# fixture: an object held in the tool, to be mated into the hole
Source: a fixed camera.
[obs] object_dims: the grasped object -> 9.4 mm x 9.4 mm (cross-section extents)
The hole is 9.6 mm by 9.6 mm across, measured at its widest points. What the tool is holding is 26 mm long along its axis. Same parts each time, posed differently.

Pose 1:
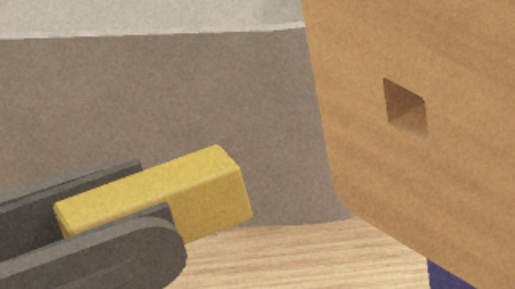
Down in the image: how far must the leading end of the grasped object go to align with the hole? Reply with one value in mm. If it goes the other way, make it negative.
5.2
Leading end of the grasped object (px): (236, 180)
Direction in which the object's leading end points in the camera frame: [0.85, -0.39, 0.36]
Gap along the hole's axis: 31.3 mm

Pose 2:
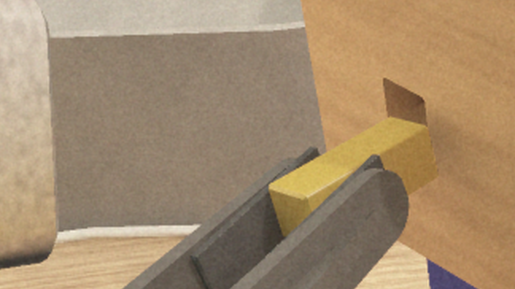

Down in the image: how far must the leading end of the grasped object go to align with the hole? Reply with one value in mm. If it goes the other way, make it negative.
-5.4
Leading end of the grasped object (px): (415, 145)
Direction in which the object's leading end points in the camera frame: [0.66, -0.50, 0.56]
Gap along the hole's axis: 3.1 mm

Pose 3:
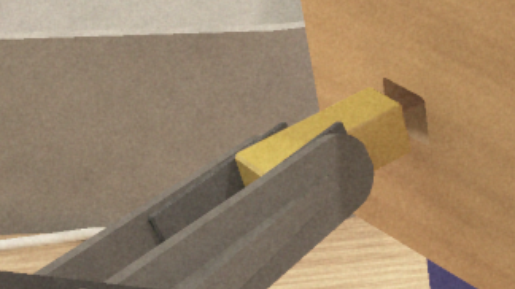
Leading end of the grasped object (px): (392, 118)
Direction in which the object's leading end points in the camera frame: [0.77, -0.49, 0.41]
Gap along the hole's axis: 2.0 mm

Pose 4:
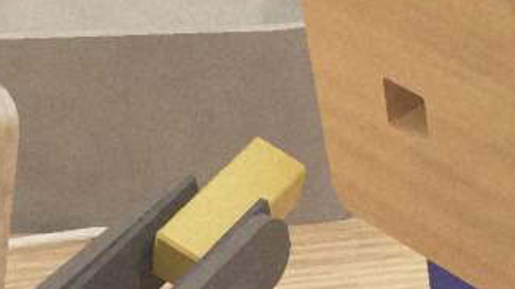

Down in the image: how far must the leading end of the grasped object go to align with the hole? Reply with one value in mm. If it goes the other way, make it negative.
3.2
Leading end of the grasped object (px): (278, 169)
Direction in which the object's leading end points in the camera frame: [0.42, -0.64, 0.64]
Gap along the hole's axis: 23.3 mm

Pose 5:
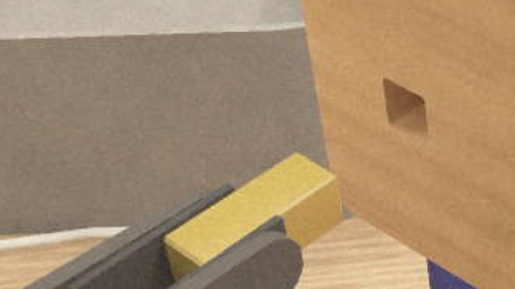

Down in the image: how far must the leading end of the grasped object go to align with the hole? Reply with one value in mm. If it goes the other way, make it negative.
-2.4
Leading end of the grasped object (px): (321, 185)
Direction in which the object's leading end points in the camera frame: [0.65, -0.55, 0.52]
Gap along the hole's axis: 21.7 mm
